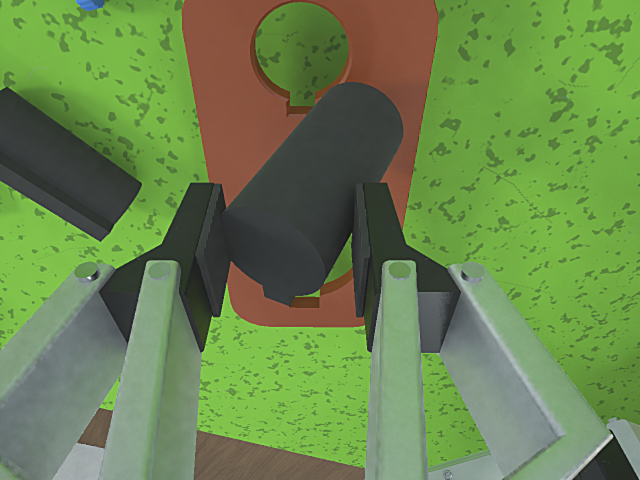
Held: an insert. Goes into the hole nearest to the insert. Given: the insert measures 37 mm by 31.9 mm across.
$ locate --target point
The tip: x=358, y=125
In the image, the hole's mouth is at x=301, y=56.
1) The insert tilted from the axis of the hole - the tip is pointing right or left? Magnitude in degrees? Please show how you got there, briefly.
Tip at x=358, y=125
50 mm back along its center line: x=294, y=218
If it were straight, that would be at x=371, y=214
The difference has a component of 77.6 px left
At about 3.7 px/mm, that's 77.6 / 3.7 = 21.0 mm
Its rear end leans asin(21.0 / 50) = 25° that way, so its tip points right
So: 25° right

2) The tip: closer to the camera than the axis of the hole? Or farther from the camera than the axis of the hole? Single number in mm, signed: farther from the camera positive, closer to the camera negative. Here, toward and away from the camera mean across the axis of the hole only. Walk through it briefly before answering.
Tip at x=358, y=125, hole at x=301, y=56
Gap along the axis ≈ 14.4 mm
Pushed straight in, it lands at x=356, y=107
Its miss has a component of 54.4 px farther from the camera
Scale that way ≈ 2.75 px/mm
Offset = 54.4 / 2.75 = 19.8 mm
So: 19.8

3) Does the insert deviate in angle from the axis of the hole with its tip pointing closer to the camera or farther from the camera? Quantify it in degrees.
5° closer
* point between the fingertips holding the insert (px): x=290, y=216
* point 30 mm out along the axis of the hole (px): x=298, y=92
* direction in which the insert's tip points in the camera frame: [0.41, -0.67, 0.61]
